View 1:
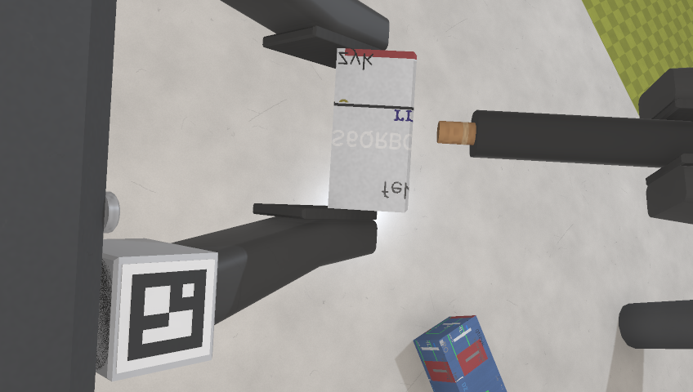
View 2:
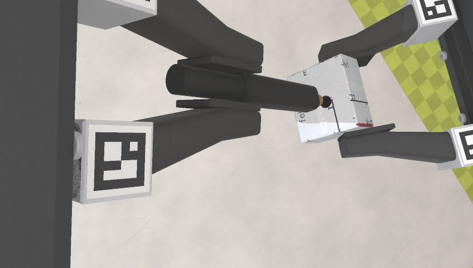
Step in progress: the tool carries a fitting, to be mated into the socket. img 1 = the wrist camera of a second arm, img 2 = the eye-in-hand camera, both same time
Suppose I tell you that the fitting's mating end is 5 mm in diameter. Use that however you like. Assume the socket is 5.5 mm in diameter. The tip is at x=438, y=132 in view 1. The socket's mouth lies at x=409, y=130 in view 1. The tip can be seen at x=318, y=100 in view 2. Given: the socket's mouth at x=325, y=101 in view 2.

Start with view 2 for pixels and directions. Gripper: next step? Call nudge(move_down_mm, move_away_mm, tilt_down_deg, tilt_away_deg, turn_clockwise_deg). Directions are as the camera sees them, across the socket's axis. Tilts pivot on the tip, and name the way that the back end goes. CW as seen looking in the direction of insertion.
nudge(0.0, 0.0, 0, 0, 0)
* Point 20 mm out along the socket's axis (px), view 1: x=499, y=135
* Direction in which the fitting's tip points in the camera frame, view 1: [-1.00, -0.06, 0.04]
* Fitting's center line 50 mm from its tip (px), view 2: x=241, y=89
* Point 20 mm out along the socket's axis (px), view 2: x=300, y=98
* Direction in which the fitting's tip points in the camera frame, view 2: [0.67, 0.01, 0.74]
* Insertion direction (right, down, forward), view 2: [0.67, 0.01, 0.74]
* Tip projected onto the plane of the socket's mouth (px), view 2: x=325, y=101
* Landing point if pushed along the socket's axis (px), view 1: x=409, y=130
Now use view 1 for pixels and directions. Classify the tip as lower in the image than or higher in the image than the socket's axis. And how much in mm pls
0.0 mm
